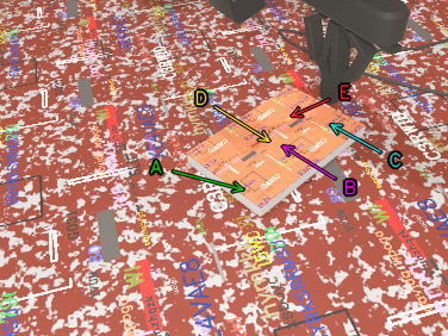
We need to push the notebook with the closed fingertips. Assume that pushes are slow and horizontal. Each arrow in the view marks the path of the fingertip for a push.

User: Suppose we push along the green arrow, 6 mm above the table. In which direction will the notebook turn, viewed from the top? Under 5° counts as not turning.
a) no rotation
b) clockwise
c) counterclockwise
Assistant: c
